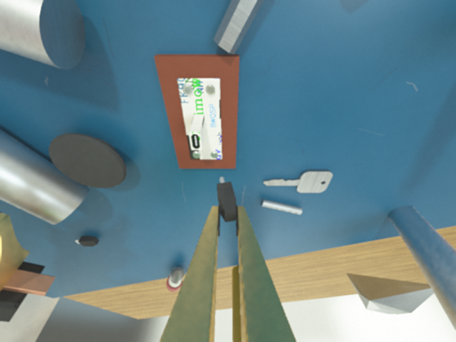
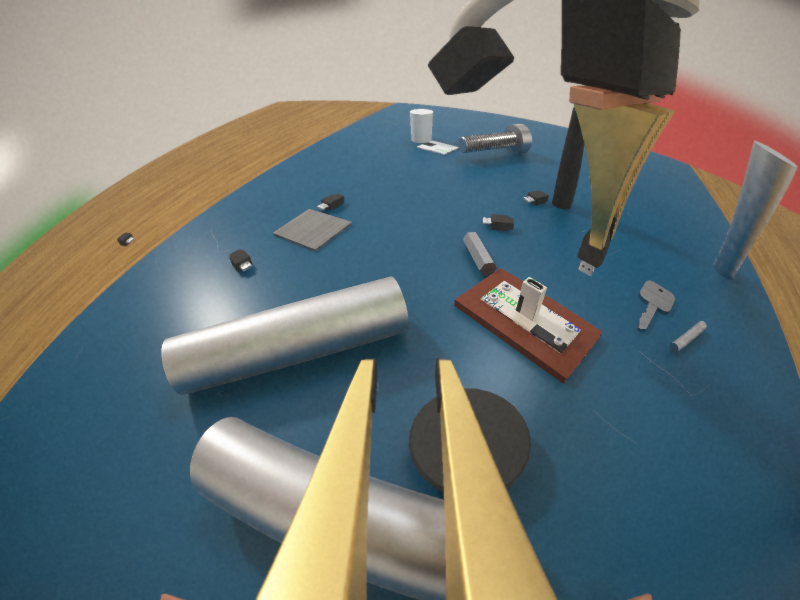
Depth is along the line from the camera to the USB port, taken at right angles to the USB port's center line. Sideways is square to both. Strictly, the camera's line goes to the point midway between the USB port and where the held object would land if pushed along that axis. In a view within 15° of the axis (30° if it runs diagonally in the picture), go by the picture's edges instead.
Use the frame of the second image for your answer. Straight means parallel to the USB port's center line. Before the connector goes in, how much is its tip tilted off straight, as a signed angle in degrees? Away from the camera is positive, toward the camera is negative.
-11.0°
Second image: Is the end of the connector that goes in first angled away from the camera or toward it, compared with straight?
toward
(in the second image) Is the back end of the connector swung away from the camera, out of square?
Yes
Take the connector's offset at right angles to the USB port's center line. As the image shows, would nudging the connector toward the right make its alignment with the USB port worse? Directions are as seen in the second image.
Yes
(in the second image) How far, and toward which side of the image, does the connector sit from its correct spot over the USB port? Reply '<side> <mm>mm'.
right 24.0mm
